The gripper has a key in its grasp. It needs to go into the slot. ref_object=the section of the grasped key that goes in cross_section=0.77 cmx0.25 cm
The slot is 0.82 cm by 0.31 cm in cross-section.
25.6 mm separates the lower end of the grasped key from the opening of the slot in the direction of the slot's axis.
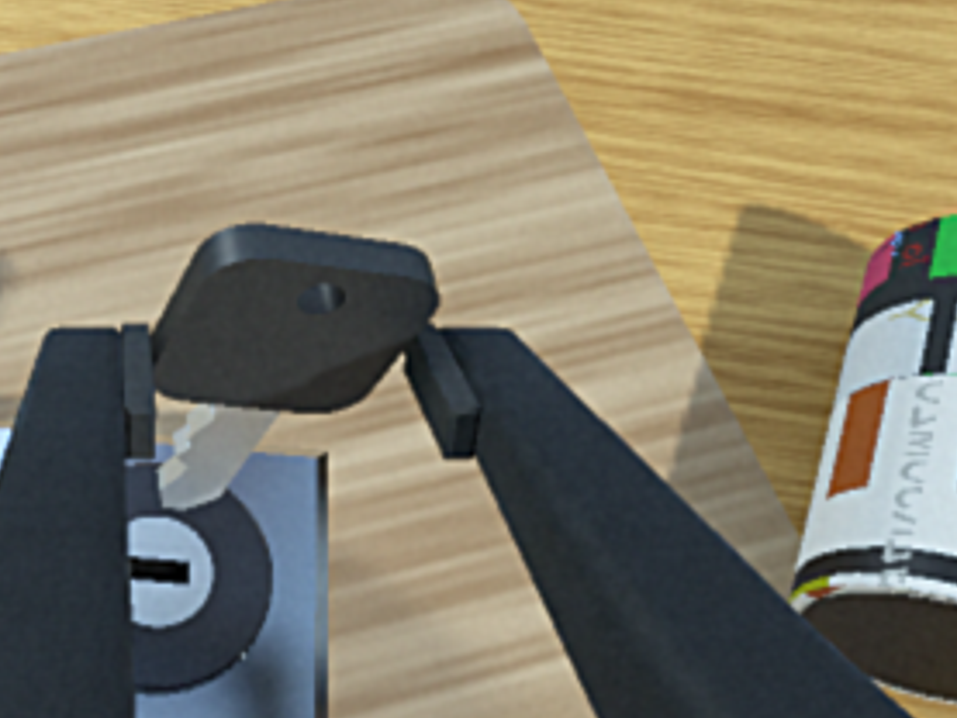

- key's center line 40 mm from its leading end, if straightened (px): (215, 316)

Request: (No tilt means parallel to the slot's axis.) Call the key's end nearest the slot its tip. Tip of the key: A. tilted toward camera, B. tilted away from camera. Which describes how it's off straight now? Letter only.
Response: A

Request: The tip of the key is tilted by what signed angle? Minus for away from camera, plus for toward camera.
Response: +13°
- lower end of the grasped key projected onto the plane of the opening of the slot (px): (155, 569)
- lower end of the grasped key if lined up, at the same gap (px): (173, 498)

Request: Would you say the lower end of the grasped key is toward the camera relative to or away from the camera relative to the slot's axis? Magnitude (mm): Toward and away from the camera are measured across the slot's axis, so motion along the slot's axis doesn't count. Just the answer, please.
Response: away, 0.1 mm
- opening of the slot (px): (156, 570)

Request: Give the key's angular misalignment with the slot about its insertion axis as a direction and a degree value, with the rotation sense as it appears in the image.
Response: anticlockwise 7 deg
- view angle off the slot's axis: 17 degrees
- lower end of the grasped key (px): (172, 497)
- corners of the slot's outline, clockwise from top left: (123, 555), (190, 561), (189, 585), (121, 579)

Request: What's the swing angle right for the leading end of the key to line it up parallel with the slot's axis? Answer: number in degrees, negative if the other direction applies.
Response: 12

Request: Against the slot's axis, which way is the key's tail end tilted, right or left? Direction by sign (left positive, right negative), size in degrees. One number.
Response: -12
